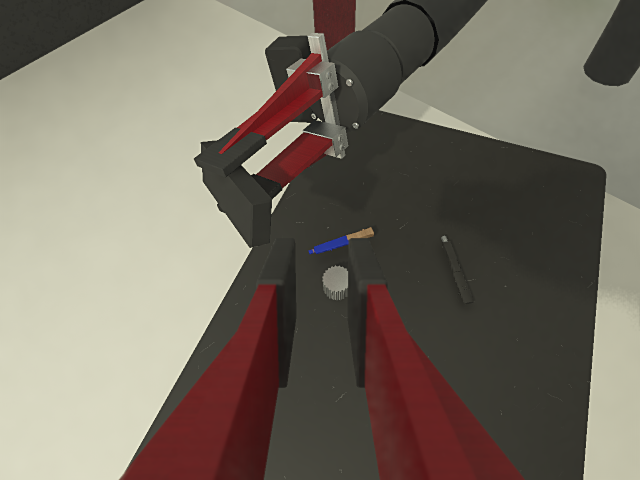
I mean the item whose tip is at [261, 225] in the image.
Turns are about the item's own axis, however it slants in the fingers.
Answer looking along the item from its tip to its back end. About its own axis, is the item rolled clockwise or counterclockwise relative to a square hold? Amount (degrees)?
clockwise, 21°
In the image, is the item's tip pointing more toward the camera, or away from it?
toward
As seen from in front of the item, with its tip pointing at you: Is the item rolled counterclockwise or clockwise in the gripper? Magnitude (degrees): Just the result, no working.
clockwise, 21°
